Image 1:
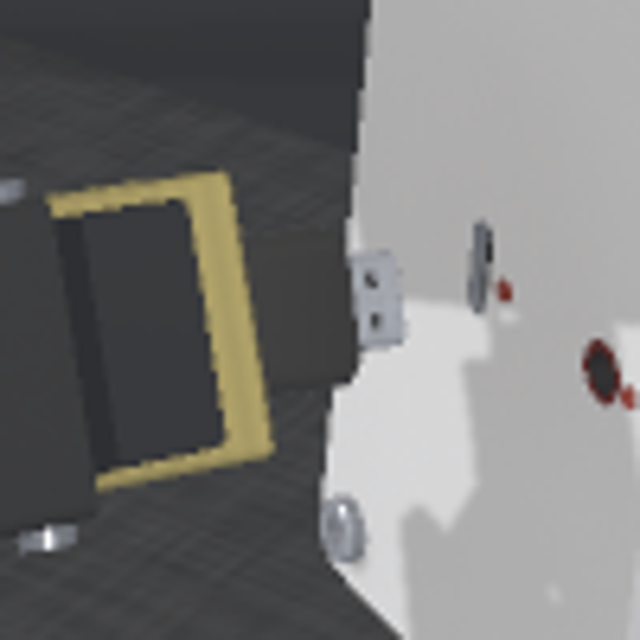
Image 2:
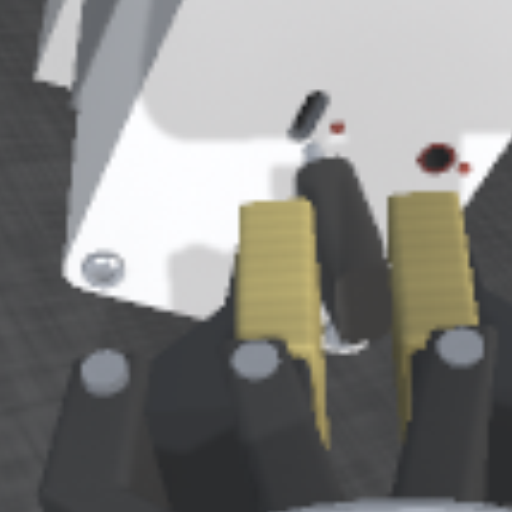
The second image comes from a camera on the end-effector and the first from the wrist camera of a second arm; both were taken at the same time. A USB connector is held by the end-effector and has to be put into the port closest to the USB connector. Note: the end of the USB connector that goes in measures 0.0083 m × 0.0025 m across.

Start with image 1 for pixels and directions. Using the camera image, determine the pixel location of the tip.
[395, 297]
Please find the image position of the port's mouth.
[480, 268]
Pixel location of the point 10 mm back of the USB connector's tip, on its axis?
[302, 309]
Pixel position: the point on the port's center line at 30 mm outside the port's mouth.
[176, 319]
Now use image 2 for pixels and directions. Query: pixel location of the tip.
[313, 166]
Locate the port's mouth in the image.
[308, 117]
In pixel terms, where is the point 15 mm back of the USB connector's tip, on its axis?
[339, 239]
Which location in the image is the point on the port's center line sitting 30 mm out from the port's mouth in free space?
[327, 273]
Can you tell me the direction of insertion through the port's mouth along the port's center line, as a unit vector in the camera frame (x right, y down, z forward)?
[-0.16, -0.73, 0.67]
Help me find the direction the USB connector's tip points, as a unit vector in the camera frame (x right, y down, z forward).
[-0.29, -0.68, 0.67]
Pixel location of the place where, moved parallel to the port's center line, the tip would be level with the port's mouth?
[308, 124]
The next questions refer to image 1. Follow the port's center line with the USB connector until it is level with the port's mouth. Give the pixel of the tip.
[481, 282]
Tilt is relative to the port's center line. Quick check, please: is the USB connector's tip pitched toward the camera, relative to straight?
No
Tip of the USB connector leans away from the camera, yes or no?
Yes
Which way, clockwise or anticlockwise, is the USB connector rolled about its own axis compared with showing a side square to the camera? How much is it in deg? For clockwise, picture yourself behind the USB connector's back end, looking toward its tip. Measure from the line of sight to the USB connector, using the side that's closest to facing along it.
Hard to tell from this view: probably between 28 degrees clockwise and 3 degrees anticlockwise. I'd look again from closer, or from another side.
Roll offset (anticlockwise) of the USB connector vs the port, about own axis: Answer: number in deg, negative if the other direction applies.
28
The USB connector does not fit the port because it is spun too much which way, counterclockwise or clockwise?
counterclockwise
